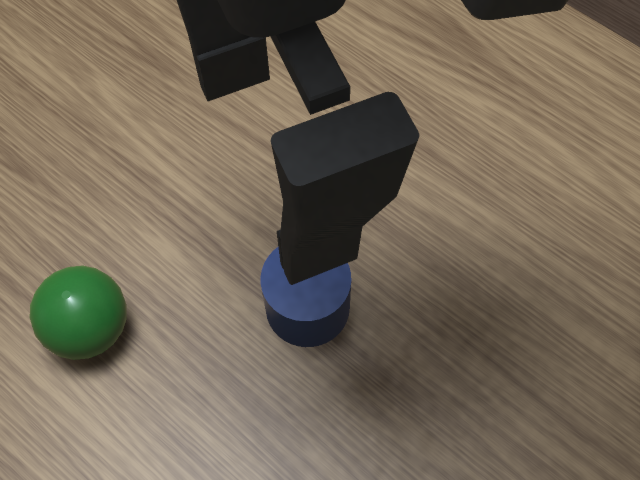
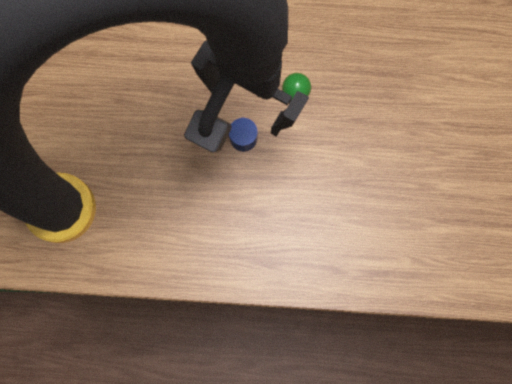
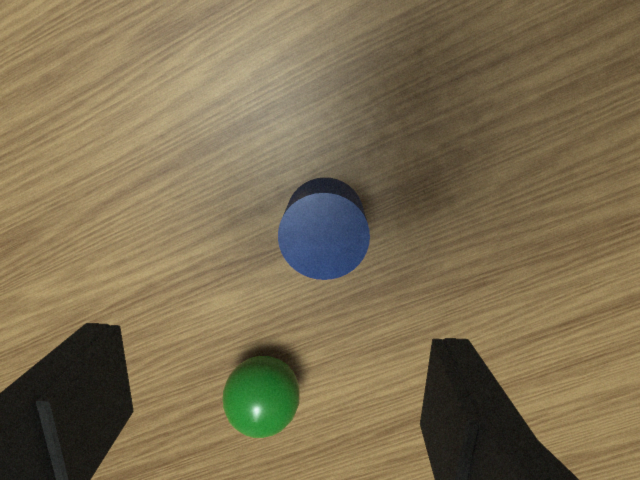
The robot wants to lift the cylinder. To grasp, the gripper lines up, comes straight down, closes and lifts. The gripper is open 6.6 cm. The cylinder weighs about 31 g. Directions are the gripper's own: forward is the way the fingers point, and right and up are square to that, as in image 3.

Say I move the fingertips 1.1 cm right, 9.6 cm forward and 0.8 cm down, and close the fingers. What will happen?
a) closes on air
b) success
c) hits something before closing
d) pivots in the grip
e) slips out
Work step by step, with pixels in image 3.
Open fingertips: (255, 250) and (400, 256)
Their height above the table: 1.5 cm
Way in: clear.
The fingers overlap it by 1.7 cm from their tips.
Width at the pads: 3.6 cm
Once gripped, the pads press on it about 10° from head-on.
Weight: about 31 g
Center of mass: (324, 226), 1.1 cm horizontally from the middle of where it's gripped
The pads can hold that.
Answer: b
